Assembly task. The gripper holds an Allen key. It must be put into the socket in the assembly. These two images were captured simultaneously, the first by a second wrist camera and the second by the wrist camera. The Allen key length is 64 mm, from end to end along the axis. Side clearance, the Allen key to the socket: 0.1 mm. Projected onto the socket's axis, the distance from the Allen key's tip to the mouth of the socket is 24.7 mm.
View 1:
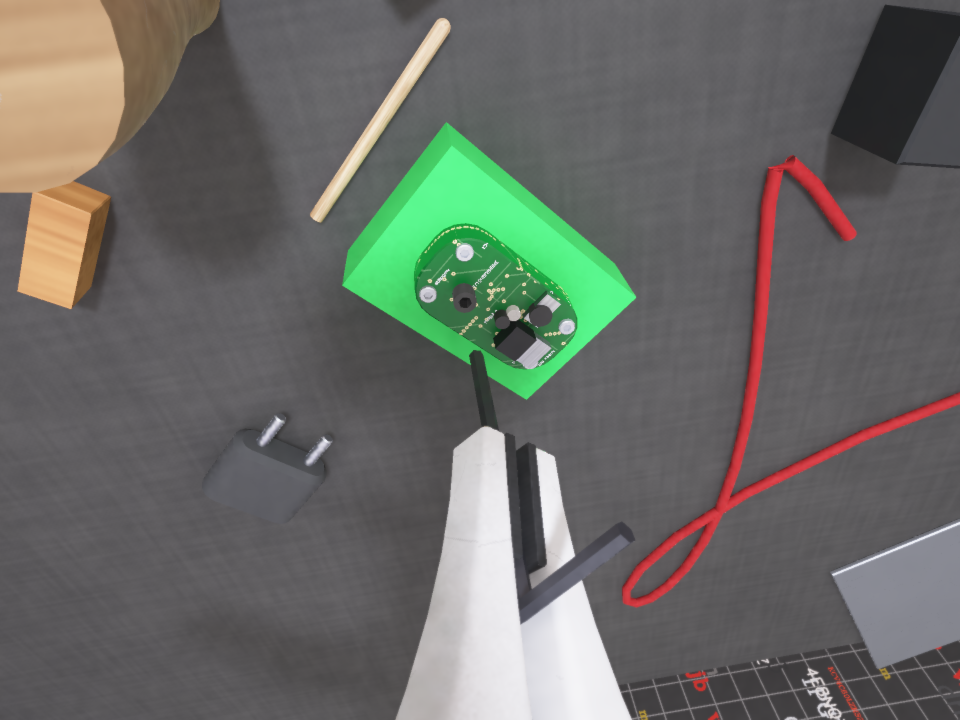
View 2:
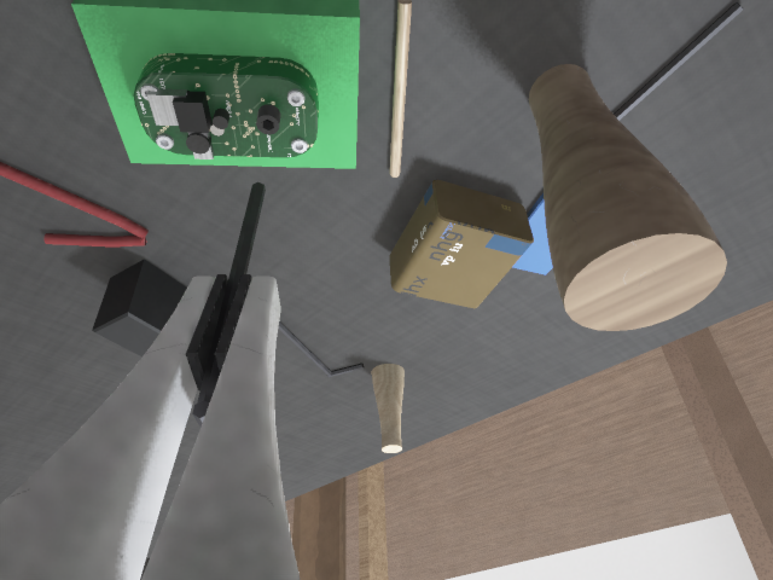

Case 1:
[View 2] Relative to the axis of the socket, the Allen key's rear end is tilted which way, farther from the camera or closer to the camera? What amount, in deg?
1° closer
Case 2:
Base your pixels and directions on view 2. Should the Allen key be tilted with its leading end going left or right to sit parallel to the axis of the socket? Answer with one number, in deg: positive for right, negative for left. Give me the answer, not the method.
-3
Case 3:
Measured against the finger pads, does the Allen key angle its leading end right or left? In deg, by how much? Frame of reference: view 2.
0°
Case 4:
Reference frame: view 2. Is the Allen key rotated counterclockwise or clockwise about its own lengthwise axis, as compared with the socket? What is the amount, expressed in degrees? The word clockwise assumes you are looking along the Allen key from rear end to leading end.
4° counterclockwise
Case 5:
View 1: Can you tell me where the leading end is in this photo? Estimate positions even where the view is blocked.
[476, 354]
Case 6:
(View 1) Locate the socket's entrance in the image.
[465, 302]
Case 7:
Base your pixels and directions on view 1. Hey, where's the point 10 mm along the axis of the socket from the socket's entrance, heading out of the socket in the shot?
[468, 322]
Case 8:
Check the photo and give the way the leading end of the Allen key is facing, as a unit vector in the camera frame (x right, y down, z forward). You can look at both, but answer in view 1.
[-0.12, -0.63, 0.77]
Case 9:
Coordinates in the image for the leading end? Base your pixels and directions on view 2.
[259, 186]
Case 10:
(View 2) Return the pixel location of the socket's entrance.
[267, 125]
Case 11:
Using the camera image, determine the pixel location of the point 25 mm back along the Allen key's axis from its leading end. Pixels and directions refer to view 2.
[241, 260]
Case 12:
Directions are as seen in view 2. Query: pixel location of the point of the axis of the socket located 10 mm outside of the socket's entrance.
[264, 147]
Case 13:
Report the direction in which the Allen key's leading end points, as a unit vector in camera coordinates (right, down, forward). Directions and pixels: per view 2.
[0.00, -0.77, 0.64]
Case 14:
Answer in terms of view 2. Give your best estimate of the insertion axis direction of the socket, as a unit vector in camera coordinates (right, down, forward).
[-0.05, -0.79, 0.61]
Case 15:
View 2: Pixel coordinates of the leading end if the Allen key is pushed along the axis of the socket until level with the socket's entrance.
[268, 127]
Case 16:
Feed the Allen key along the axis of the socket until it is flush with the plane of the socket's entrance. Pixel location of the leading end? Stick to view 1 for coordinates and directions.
[466, 301]
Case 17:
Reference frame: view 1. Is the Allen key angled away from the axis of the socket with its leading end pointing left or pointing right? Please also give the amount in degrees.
1° left
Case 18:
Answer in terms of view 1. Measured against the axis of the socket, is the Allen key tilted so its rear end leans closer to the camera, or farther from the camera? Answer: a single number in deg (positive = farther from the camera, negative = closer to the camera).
+3
